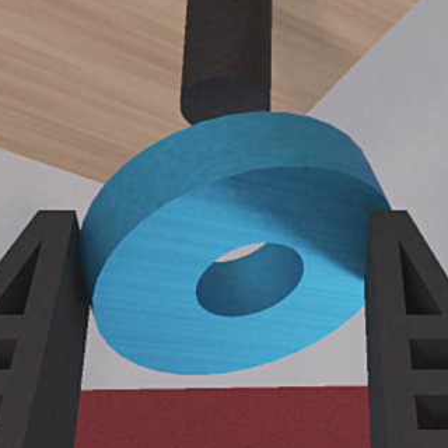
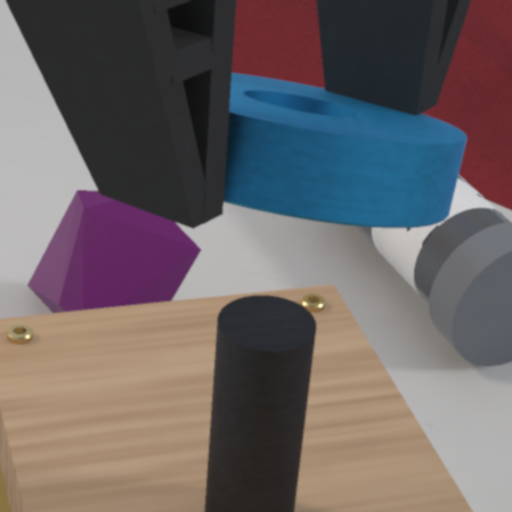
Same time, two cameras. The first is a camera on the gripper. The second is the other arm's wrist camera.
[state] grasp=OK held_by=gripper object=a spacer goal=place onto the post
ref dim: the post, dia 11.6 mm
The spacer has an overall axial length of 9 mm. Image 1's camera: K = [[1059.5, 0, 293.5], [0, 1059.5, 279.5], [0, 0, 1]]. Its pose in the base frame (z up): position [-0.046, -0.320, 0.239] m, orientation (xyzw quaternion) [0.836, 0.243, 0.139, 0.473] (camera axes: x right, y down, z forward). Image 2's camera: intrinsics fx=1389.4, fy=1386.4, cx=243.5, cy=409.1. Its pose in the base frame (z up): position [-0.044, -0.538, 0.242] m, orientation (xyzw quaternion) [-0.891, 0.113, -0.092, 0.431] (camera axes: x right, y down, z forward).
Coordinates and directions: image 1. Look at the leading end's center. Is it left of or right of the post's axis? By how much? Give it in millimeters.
right, 1.1 mm
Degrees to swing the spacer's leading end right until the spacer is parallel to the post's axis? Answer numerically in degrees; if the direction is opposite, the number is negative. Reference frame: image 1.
+17
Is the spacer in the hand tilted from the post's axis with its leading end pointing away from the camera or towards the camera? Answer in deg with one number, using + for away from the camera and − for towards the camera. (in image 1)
+8
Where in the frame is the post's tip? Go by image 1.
(225, 107)
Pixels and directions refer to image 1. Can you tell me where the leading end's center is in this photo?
(230, 225)
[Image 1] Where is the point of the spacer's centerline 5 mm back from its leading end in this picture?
(241, 257)
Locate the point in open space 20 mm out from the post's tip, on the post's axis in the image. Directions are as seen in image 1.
(220, 240)
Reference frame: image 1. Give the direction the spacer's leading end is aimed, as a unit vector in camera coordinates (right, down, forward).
[-0.30, -0.75, 0.58]
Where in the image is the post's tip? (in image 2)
(266, 322)
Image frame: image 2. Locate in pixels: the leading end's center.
(286, 182)
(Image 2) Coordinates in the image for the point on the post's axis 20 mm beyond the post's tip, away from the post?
(281, 168)
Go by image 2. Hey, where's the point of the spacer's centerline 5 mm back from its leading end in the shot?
(295, 137)
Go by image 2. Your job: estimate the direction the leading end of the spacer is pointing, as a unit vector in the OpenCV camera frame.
[-0.18, 0.92, 0.34]
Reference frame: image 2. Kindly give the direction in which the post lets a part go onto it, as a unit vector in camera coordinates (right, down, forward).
[-0.07, 0.79, 0.61]
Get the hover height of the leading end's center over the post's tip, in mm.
17.9 mm
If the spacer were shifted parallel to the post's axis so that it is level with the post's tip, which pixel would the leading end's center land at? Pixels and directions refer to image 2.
(273, 318)
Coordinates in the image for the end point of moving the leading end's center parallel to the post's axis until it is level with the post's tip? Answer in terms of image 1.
(234, 108)
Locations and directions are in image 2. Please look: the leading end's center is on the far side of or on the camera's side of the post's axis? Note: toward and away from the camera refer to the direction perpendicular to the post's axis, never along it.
far side
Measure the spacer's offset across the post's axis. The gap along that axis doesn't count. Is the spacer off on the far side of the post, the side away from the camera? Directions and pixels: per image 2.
Yes
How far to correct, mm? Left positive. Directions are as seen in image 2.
0.7 mm
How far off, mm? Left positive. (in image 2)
-0.7 mm
